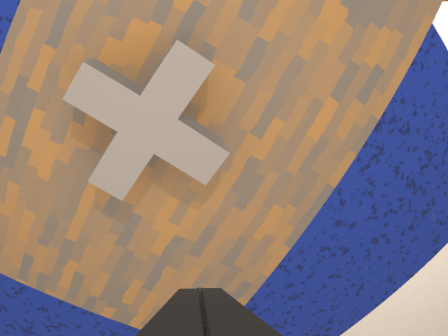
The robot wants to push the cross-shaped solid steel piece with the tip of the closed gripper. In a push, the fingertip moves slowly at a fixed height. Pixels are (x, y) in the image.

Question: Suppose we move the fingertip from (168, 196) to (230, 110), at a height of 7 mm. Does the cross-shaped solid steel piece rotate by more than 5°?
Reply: Yes
